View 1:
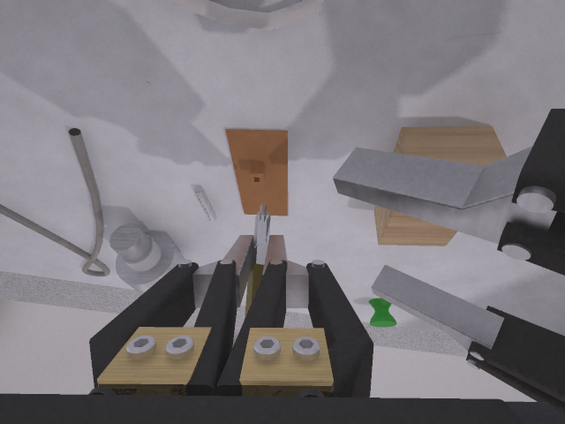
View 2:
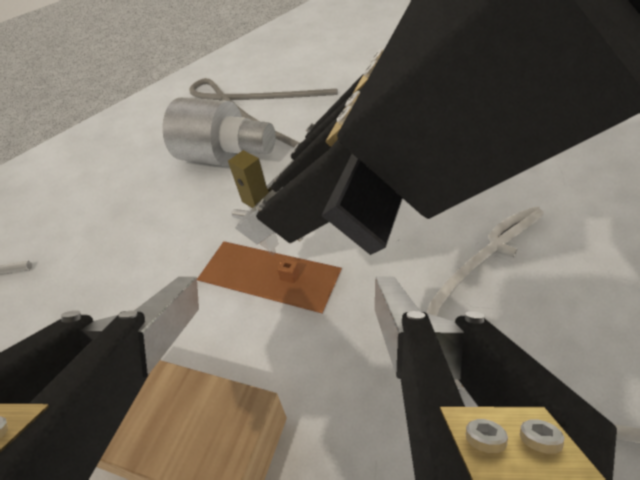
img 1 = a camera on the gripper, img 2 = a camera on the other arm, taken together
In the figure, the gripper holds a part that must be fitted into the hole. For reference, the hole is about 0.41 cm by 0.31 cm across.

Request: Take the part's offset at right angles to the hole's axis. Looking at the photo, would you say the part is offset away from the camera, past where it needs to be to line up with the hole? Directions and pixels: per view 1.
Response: Yes
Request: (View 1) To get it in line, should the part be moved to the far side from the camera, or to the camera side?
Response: To the camera side, 3 mm.
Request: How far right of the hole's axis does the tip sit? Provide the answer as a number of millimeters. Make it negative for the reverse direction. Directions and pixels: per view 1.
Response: +5
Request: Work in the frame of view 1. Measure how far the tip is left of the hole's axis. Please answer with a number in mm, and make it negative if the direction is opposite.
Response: -5
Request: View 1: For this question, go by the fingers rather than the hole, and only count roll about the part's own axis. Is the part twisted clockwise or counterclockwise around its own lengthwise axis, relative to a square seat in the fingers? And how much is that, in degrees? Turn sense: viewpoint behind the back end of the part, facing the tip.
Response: Hard to tell from this view: probably between 37 degrees clockwise and 4 degrees counterclockwise. I'd look again from closer, or from another side.
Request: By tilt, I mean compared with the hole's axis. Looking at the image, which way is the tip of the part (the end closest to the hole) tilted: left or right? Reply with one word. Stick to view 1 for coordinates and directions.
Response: left
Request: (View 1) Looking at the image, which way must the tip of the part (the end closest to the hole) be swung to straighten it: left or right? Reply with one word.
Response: right
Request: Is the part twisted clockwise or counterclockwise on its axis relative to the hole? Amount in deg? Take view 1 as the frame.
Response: Hard to tell from this view: somewhere between 57 degrees clockwise and 17 degrees clockwise. A closer look or another angle would help.
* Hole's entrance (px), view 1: (256, 179)
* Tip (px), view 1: (263, 205)
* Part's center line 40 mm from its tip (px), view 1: (259, 274)
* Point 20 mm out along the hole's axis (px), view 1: (252, 209)
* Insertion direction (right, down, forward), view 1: [0.06, -0.83, 0.55]
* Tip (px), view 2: (272, 252)
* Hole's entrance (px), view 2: (287, 265)
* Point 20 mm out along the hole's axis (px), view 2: (281, 240)
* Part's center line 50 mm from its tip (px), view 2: (249, 178)
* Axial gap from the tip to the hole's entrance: 14 mm
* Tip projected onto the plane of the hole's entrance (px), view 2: (276, 270)
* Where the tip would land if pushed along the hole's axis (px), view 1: (265, 184)
